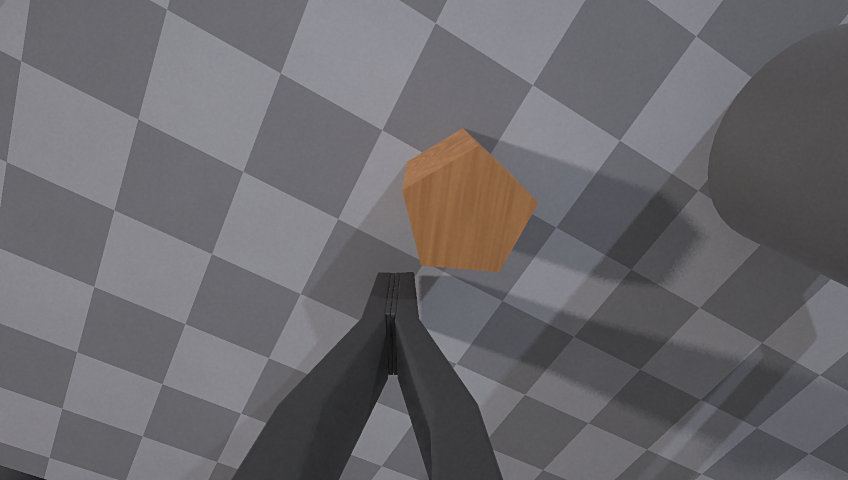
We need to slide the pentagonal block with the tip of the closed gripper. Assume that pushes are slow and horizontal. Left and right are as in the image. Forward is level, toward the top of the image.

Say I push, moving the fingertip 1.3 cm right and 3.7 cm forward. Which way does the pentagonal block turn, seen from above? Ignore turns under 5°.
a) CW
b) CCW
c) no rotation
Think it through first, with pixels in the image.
The push goes from (396, 300) to (433, 204).
In the image, it goes mostly up.
The center of mass is at (461, 197). Projected to the push's height, it's at (458, 188).
The push's line passes left of the center of mass.
Pushing up, left of the center of mass, turns it clockwise.
Answer: a

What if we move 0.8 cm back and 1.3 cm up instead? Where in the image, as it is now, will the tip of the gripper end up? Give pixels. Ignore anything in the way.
(395, 339)

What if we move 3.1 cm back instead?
(399, 366)

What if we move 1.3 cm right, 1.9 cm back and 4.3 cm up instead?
(434, 435)

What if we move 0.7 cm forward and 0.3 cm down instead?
(397, 280)

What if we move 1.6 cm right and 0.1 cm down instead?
(439, 298)

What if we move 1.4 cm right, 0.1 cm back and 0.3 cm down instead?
(434, 297)
